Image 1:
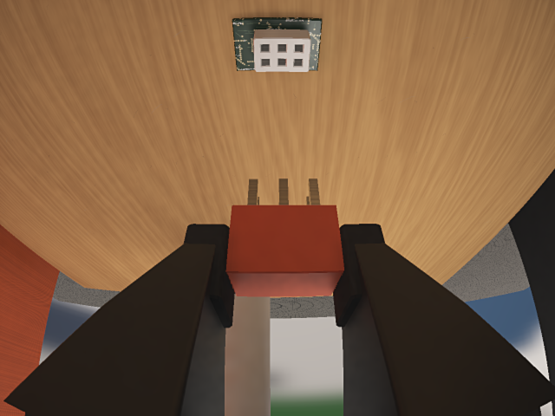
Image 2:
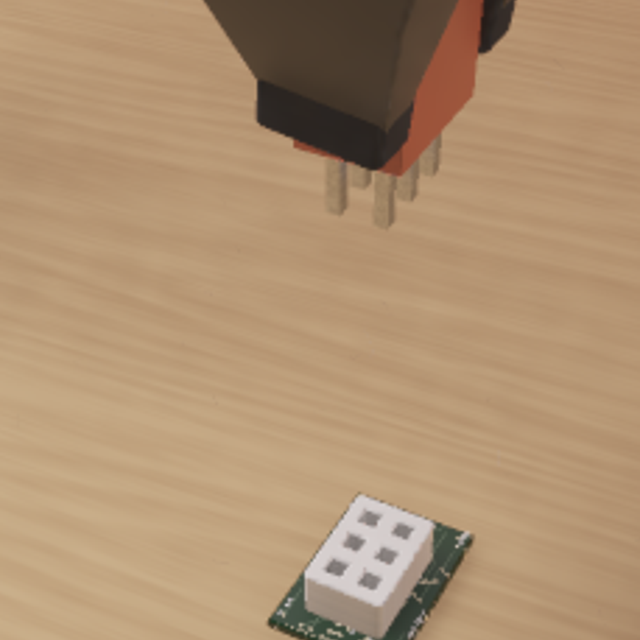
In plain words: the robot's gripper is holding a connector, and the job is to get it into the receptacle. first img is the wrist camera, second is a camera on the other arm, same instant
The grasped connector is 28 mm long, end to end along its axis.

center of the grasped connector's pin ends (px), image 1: (283, 190)
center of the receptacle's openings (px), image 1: (282, 55)
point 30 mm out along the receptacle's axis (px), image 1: (282, 87)
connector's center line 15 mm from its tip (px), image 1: (283, 237)
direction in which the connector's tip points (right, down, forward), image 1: [0.00, -0.83, 0.56]
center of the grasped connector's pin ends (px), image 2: (383, 190)
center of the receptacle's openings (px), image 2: (370, 547)
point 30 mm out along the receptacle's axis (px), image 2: (373, 445)
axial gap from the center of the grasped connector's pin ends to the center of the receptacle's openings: 82.8 mm
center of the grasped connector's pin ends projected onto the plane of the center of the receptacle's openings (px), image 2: (371, 546)
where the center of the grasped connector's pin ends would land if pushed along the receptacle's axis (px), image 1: (280, 55)

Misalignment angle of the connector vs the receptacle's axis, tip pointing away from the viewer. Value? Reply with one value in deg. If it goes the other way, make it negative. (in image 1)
0

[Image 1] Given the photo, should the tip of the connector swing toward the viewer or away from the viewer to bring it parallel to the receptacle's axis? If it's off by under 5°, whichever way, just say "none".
none

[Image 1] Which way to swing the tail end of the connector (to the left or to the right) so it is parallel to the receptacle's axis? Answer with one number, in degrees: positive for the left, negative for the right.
0

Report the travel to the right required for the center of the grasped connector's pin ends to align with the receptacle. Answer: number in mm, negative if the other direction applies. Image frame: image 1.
0.6
